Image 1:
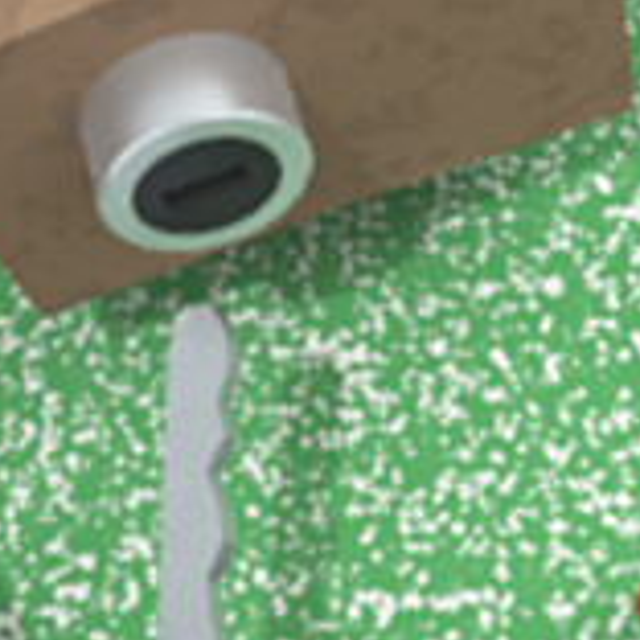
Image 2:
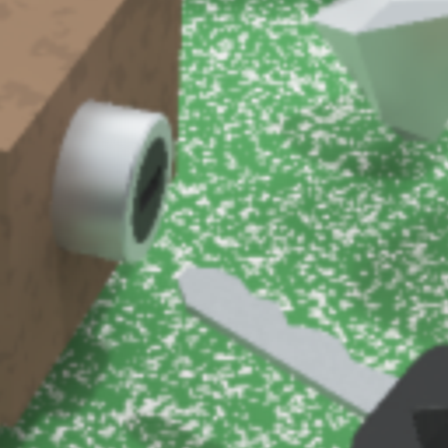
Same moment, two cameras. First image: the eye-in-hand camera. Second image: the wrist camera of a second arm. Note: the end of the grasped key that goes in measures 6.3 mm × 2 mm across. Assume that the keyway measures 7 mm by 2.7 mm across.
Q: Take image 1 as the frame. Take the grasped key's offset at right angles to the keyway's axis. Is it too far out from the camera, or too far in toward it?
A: Too far out from the camera, 9 mm.
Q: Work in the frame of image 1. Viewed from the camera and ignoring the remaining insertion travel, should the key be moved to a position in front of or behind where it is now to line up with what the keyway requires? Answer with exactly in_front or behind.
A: in_front
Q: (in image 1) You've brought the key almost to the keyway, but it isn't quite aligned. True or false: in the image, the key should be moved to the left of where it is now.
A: False
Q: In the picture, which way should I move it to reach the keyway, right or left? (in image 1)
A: right
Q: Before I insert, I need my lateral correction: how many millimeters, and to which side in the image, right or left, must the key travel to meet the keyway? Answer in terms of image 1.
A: 3 mm, right
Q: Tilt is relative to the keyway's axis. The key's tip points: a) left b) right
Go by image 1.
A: b
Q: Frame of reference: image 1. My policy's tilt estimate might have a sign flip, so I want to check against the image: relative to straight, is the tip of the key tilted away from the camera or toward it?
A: The tip is tilted toward the camera.
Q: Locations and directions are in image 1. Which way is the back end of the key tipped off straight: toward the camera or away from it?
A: The back end is tipped away from the camera.
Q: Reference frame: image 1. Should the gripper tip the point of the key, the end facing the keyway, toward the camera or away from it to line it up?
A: Away from it
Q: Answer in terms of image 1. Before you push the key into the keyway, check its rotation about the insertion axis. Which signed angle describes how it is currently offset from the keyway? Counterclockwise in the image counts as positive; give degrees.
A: +21°
